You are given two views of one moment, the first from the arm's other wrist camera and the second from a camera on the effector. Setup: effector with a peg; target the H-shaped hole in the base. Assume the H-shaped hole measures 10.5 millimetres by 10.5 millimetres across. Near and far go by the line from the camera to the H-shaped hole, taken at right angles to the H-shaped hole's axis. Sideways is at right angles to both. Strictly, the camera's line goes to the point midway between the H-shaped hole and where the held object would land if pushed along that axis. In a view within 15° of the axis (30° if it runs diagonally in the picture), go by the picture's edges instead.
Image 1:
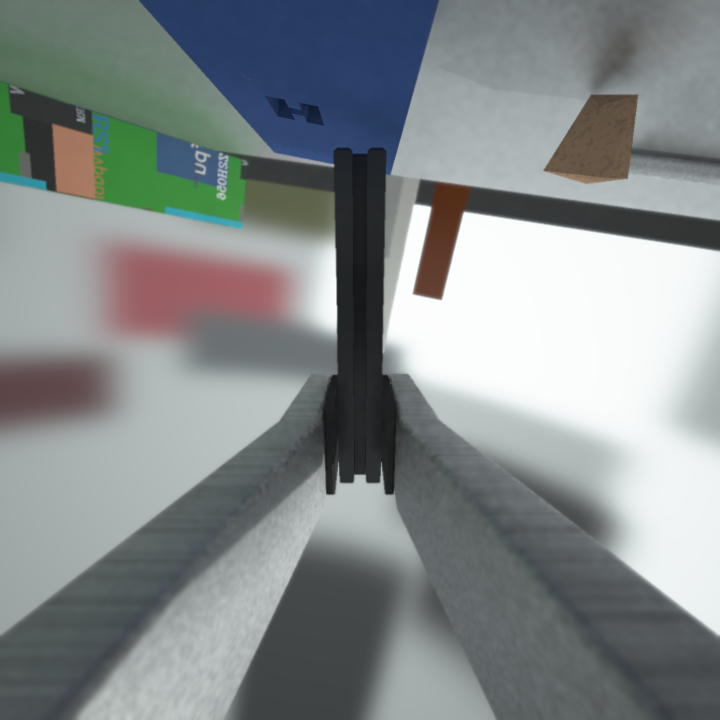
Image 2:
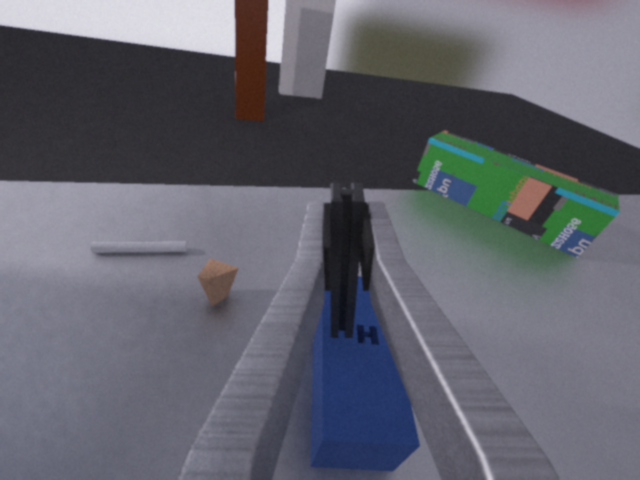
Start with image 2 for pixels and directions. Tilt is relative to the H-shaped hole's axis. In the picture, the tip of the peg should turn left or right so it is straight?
left
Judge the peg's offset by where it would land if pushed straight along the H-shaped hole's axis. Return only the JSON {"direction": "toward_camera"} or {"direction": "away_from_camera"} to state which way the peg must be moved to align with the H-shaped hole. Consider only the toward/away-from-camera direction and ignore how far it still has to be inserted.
{"direction": "away_from_camera"}
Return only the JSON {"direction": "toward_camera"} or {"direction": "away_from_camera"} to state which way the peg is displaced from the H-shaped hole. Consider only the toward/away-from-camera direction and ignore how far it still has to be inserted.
{"direction": "toward_camera"}
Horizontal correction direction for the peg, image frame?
right
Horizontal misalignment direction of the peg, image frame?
left
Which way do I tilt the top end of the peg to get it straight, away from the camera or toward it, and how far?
Away from the camera, 5 degrees
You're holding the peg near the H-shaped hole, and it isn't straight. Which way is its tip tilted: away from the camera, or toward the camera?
away
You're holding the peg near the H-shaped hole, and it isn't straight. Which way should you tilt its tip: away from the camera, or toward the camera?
toward
